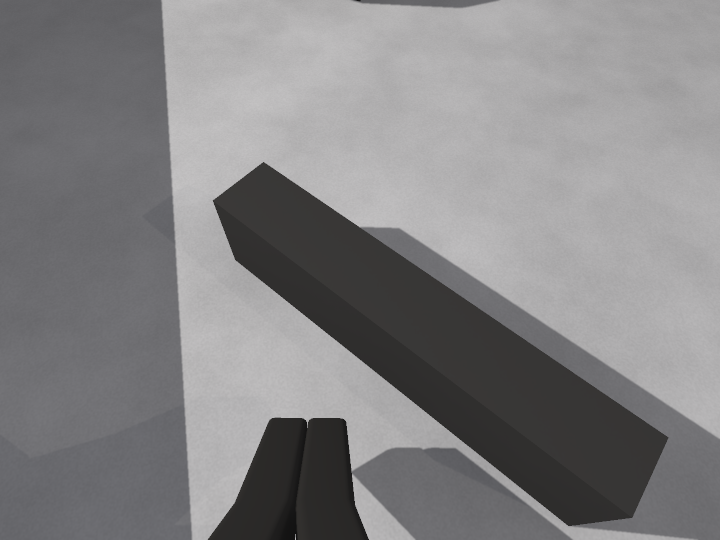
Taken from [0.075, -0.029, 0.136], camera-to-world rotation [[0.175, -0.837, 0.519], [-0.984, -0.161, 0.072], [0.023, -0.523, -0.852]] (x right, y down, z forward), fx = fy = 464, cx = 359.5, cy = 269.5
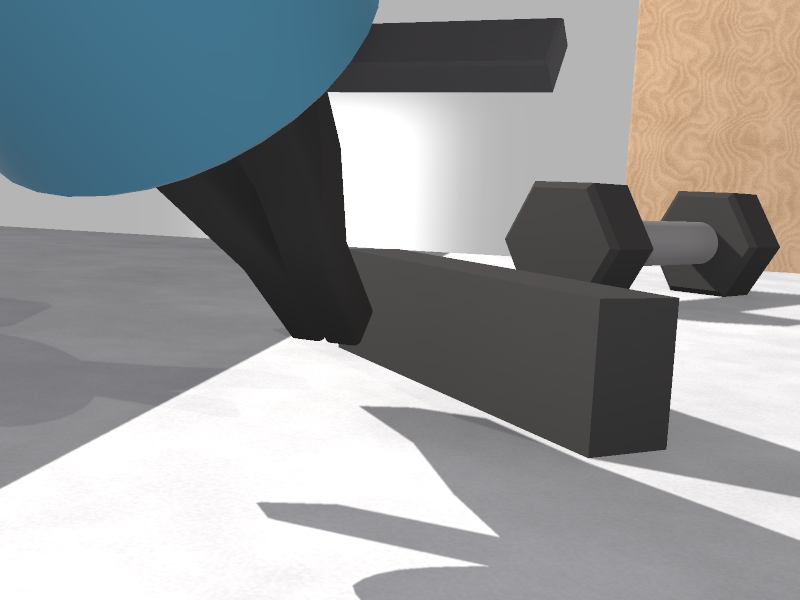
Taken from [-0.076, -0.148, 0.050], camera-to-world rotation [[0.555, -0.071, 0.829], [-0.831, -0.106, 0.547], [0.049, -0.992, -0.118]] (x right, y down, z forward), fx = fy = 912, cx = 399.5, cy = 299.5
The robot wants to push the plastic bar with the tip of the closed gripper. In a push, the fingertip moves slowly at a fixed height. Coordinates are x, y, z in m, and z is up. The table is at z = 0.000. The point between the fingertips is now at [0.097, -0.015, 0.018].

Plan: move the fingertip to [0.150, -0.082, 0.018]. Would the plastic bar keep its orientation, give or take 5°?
No

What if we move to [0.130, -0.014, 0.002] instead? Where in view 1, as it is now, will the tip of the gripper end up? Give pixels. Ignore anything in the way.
[333, 339]

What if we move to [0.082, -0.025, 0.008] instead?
[334, 518]

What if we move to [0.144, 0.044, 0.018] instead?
[154, 243]

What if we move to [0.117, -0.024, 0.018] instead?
[358, 365]

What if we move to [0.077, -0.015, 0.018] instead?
[286, 530]
